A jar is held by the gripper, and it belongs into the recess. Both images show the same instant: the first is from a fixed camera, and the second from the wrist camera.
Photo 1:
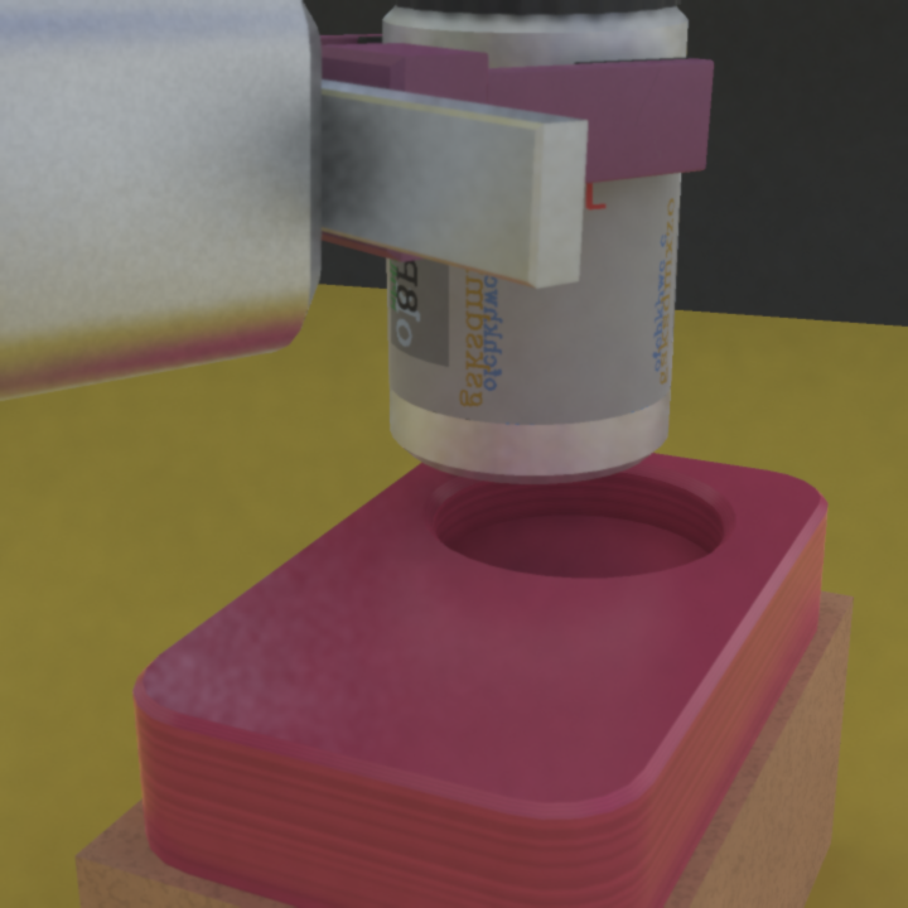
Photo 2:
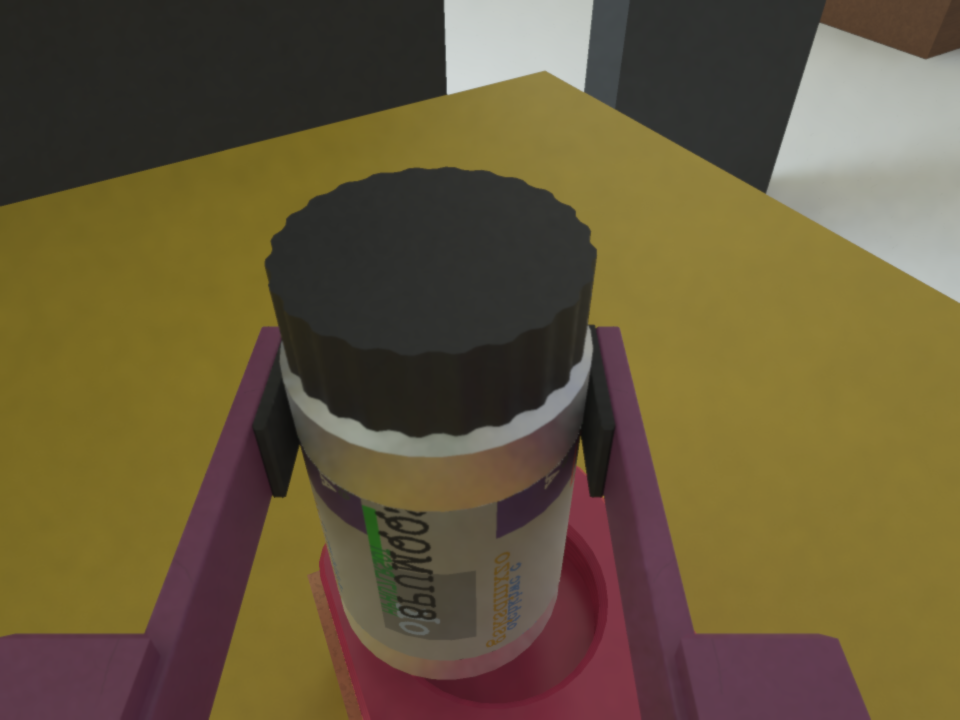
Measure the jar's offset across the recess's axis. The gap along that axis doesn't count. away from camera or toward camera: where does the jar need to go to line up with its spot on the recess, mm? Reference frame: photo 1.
toward camera, 4.2 mm
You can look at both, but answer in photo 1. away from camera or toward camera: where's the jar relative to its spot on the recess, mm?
away from camera, 4.2 mm
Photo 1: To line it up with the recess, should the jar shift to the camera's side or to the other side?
the camera's side
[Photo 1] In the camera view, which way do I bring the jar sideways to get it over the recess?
To the right
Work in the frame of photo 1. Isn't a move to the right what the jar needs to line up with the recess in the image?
Yes
